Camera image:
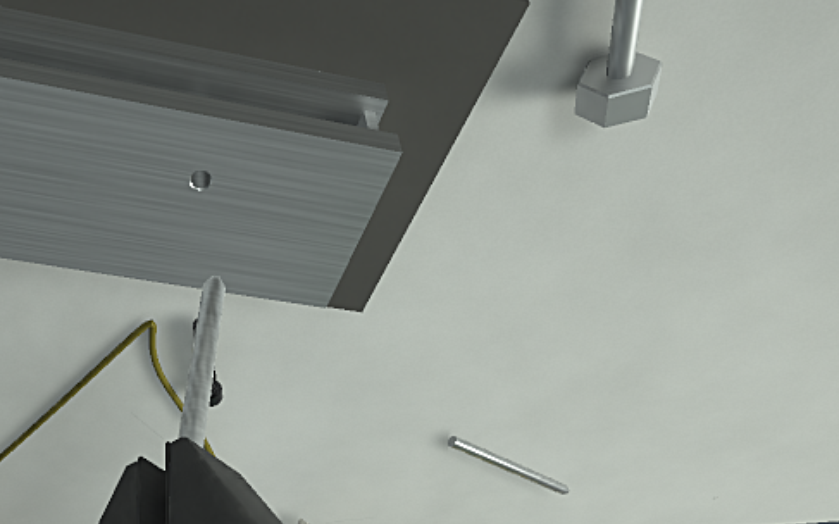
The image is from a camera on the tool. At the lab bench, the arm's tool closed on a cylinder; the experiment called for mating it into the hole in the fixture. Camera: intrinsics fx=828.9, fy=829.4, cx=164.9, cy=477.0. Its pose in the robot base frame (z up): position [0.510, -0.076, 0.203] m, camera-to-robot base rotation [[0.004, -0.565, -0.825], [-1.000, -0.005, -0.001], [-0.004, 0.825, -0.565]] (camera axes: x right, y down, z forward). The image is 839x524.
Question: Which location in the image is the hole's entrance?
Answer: (200, 180)

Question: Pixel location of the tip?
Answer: (215, 279)

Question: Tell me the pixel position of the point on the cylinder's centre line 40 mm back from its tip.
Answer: (192, 429)

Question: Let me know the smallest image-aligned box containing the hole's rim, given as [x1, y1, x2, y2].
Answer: [190, 171, 211, 189]

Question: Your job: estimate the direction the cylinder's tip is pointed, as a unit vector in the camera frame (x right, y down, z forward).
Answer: [0.13, -0.80, 0.59]

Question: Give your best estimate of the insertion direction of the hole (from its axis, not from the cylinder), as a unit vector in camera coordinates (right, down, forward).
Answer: [0.00, -0.83, 0.56]

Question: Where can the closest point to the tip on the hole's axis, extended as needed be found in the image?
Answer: (204, 300)

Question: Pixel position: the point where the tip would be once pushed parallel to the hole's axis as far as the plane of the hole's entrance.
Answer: (210, 158)

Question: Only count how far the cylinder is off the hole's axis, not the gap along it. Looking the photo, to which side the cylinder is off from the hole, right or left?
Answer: Right

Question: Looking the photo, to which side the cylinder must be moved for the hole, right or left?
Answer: Left

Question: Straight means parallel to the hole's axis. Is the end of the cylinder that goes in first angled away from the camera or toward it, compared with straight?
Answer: away

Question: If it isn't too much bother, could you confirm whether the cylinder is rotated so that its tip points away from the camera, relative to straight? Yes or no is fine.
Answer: Yes

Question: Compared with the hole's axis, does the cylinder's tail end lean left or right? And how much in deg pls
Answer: left, 7°

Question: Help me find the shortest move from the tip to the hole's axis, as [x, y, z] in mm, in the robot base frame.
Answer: [-5.9, 1.9, 0.0]

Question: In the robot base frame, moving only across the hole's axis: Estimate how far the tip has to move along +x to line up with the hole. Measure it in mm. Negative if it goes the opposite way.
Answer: -5.9

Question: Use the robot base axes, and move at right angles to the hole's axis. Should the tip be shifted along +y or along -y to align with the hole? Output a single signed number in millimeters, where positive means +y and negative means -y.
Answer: 1.9

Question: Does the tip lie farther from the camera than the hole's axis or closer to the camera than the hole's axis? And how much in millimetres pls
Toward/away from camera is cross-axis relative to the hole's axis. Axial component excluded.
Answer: closer, 5.7 mm

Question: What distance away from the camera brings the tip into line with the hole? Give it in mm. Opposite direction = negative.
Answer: 5.7

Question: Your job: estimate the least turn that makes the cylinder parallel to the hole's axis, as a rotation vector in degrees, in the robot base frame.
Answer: [8, -2, 0]

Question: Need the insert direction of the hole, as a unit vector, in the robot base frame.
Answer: [0.00, 0.00, -1.00]

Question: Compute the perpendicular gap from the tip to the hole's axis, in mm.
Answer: 6.2 mm
